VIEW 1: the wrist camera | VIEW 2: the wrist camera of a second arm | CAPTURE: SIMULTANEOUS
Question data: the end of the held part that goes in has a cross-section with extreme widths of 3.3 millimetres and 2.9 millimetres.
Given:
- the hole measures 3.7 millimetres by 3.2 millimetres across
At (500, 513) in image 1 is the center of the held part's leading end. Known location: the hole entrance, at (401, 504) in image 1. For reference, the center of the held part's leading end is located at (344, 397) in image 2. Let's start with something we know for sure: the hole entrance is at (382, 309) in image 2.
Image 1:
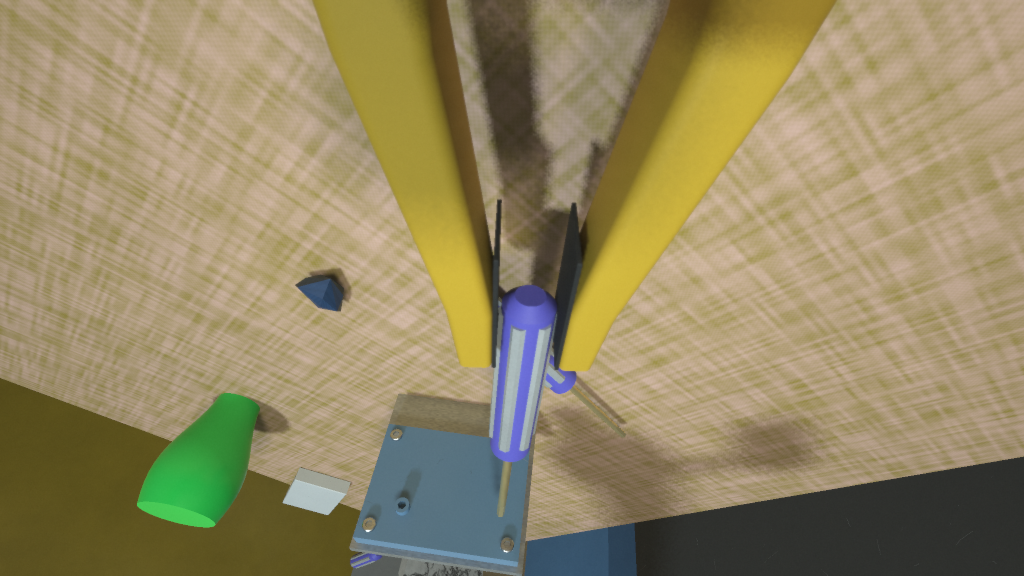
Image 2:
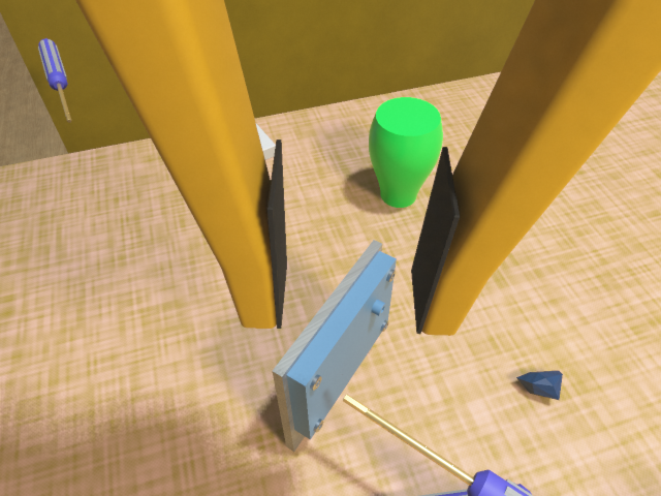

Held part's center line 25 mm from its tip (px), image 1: (504, 486)
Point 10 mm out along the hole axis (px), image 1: (398, 496)
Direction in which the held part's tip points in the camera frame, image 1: [-0.07, 0.73, 0.67]
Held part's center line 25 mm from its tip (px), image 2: (400, 434)
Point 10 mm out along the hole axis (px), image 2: (403, 320)
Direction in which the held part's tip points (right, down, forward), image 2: [-0.83, -0.47, 0.29]
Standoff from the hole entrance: 7 mm
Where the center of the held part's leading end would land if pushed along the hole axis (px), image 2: (329, 388)
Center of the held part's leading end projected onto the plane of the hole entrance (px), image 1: (500, 518)

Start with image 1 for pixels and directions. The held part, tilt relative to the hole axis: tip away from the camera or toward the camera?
Toward

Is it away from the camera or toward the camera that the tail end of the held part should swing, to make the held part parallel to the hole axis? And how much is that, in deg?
5° toward

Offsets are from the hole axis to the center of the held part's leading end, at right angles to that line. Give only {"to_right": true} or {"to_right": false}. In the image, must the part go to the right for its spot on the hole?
{"to_right": false}

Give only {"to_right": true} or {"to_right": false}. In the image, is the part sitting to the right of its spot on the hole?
{"to_right": true}

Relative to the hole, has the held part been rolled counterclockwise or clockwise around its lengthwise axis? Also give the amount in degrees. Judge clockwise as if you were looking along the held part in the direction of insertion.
Can't tell exactly from this view: somewhere between 15° clockwise and 16° counterclockwise. A closer look or another angle would help.

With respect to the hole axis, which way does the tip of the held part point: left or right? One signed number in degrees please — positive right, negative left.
-3

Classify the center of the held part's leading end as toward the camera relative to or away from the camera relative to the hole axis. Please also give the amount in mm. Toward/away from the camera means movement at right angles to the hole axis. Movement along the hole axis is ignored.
15 mm toward

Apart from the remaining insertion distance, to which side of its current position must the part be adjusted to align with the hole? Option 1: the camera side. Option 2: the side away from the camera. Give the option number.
2

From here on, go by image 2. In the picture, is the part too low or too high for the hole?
It's too low in the picture.

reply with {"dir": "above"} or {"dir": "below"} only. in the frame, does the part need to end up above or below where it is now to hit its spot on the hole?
{"dir": "above"}
